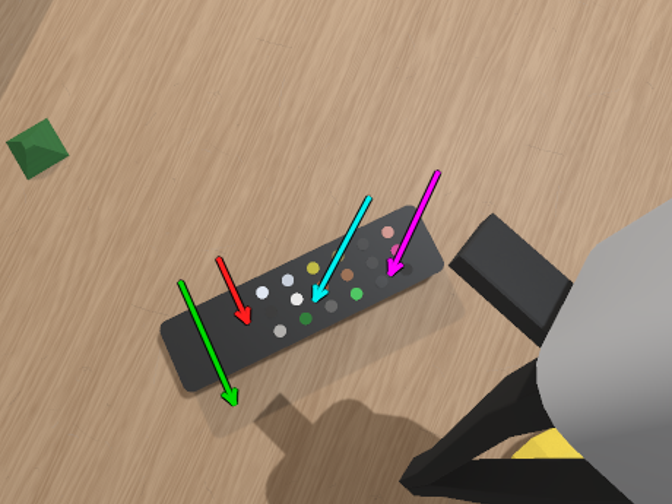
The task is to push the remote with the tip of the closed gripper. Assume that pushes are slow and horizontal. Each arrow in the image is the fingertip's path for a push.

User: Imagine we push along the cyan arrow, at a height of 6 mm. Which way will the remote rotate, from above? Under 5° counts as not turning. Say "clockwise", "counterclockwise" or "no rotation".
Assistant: clockwise
